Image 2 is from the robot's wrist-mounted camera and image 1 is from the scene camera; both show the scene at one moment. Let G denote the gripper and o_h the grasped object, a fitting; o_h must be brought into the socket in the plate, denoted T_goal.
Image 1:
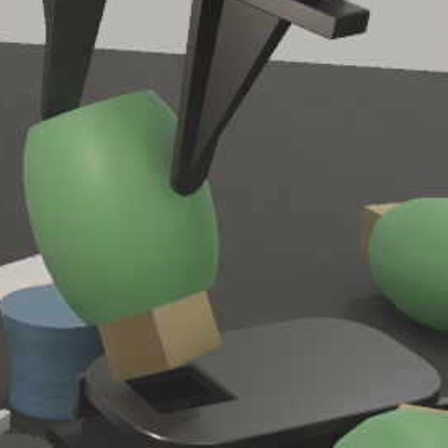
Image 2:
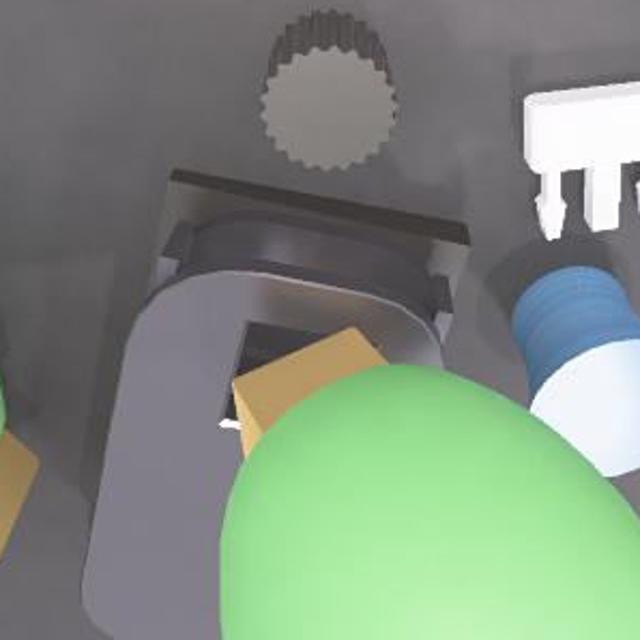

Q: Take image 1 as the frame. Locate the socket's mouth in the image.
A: [177, 386]
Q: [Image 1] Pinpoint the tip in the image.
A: [169, 364]
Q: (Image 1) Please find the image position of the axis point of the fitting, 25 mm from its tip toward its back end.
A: [140, 273]
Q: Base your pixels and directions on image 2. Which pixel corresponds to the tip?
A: [300, 400]
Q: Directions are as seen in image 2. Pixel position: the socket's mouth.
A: [299, 385]
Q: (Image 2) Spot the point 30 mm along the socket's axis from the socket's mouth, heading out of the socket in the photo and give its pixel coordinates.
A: [276, 541]
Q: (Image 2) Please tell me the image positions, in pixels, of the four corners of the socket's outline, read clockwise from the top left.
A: [248, 324], [377, 347], [345, 440], [222, 422]
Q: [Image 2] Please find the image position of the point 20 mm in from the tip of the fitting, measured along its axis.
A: [357, 480]
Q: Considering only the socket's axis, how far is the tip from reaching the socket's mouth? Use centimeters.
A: 0.7 cm
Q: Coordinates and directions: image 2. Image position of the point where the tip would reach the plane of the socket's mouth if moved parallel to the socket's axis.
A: [304, 371]
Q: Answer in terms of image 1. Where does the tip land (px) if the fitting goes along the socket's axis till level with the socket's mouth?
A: [166, 388]
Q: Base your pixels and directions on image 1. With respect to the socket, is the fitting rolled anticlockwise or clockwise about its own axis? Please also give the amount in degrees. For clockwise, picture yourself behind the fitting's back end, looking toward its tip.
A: 19 degrees anticlockwise
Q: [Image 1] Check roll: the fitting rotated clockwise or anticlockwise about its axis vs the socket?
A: Anticlockwise
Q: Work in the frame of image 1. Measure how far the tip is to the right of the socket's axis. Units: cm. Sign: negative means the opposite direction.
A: -0.3
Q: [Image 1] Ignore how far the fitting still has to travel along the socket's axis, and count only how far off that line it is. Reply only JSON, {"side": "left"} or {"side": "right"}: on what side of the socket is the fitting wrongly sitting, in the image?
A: {"side": "left"}
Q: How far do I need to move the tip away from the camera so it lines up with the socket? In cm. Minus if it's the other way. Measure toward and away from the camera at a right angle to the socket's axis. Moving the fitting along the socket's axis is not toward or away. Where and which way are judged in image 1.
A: 0.2
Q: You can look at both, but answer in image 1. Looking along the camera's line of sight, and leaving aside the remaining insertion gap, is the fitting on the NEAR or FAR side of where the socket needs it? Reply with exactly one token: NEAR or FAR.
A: NEAR
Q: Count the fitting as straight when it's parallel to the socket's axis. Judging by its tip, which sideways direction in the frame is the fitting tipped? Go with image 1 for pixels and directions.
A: Right
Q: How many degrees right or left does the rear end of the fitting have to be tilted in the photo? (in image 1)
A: 23° right.
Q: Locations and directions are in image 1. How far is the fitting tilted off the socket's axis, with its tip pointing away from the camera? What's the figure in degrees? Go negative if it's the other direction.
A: -20
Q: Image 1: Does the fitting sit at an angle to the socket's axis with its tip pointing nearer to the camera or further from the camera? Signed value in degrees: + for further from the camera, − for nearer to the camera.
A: -20
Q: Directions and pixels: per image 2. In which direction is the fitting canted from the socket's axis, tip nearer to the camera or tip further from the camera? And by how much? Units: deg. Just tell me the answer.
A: 7 degrees further
